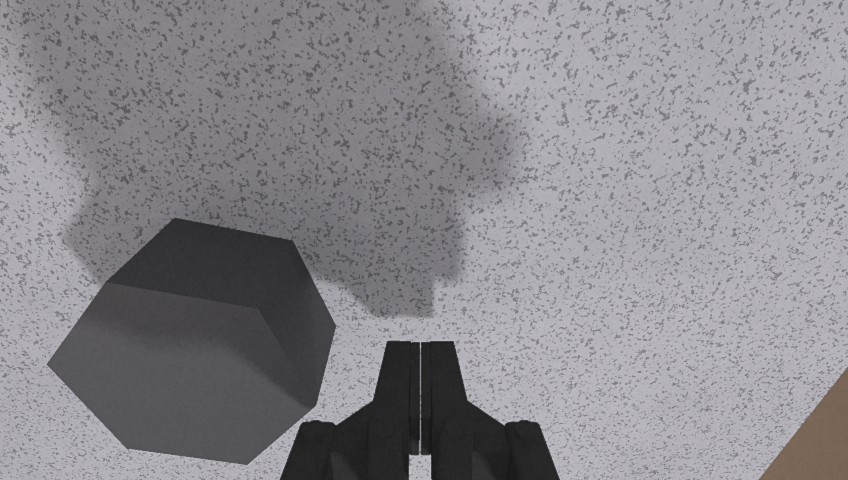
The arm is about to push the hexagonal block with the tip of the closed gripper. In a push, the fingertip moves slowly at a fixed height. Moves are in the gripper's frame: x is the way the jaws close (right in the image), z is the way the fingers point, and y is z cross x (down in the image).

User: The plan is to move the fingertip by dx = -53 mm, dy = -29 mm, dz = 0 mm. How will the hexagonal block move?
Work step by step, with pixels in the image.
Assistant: The push goes from (420, 359) to (209, 272).
In the image, it goes mostly left.
The center of mass is at (211, 342).
The push's line passes above the center of mass.
Pushing left, above the center of mass, turns it counterclockwise.
Answer: It slides, and turns counterclockwise by about 30° (seen from above).
